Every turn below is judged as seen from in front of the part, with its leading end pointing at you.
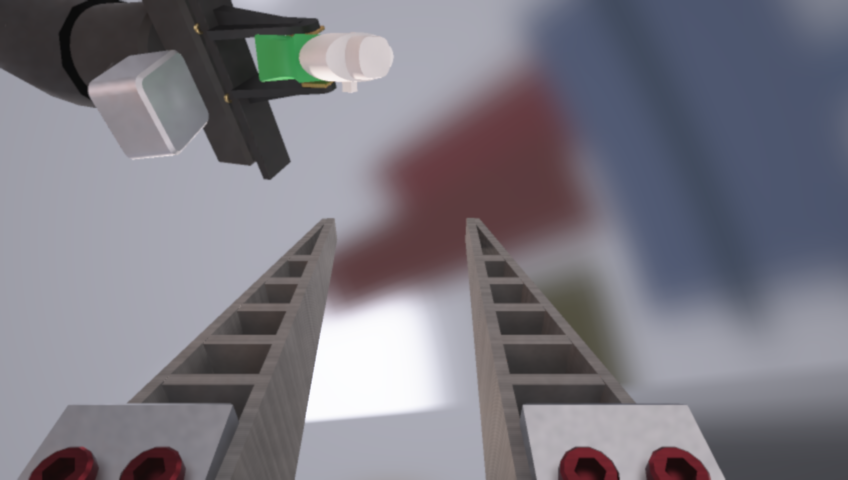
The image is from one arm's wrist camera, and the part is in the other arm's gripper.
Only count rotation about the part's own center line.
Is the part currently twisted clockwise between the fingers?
Yes
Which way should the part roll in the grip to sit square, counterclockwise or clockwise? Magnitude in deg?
Counterclockwise, 20°
